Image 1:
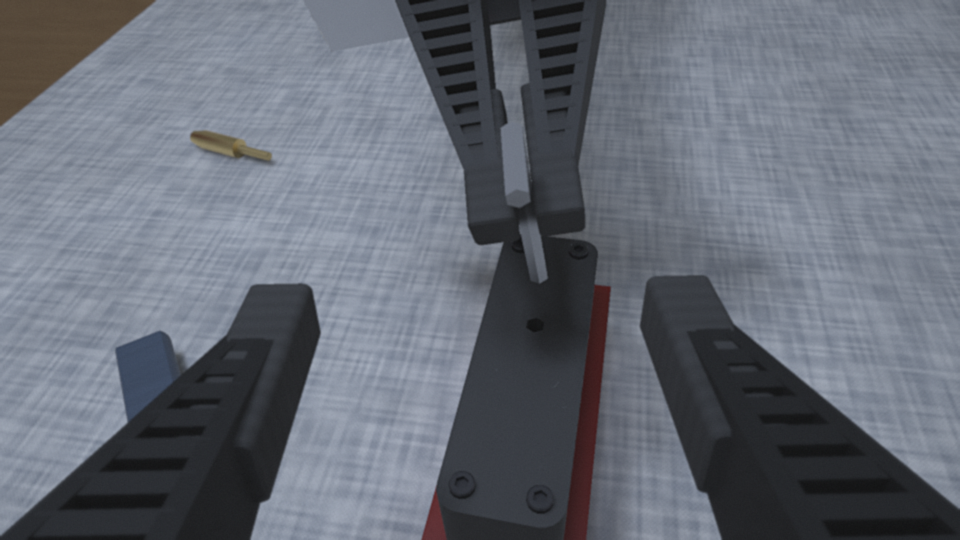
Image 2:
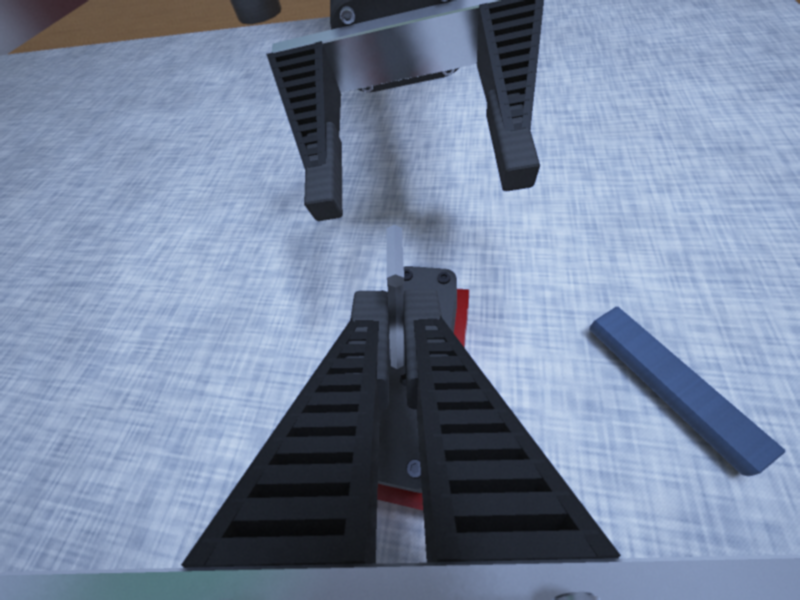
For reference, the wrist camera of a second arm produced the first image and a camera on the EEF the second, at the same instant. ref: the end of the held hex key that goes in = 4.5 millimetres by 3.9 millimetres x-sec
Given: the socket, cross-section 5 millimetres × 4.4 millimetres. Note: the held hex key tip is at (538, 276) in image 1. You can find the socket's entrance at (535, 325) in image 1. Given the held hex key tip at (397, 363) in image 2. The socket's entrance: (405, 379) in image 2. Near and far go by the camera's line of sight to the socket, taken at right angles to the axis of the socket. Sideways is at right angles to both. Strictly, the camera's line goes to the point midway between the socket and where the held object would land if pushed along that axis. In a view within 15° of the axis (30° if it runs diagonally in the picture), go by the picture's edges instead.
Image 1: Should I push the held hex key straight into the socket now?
Not yet. Tilt the held hex key's back end 7 degrees to the right and 8 degrees further from the camera, pivoting on its tip. Roll it 13 degrees clockwise, as seen from its back end. Move the held hex key 0.7 mm to the left. Then push it straight in.
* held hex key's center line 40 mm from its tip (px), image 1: (515, 150)
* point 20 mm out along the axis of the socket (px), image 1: (536, 270)
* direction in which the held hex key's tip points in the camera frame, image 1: [0.18, 0.59, 0.78]
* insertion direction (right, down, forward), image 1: [0.05, 0.70, 0.71]
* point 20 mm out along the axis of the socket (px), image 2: (398, 359)
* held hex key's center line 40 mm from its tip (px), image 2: (395, 281)
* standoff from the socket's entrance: 17.6 mm
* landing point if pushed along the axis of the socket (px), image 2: (403, 380)
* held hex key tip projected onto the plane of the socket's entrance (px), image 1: (537, 324)

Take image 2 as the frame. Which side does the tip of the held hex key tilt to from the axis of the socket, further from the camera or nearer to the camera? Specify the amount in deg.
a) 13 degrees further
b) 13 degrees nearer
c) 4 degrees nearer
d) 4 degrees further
c

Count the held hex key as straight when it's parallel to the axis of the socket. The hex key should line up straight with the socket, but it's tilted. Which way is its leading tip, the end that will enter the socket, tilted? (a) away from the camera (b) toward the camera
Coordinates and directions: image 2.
b
